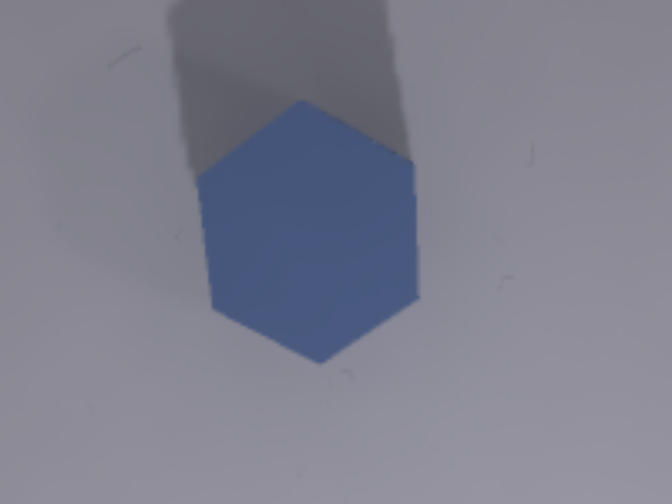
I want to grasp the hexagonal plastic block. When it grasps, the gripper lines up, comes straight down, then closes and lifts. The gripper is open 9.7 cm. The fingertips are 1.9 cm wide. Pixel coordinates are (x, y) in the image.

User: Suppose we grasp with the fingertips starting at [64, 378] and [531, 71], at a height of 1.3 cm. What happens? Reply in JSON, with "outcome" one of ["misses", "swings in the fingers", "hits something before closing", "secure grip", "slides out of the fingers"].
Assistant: {"outcome": "secure grip"}
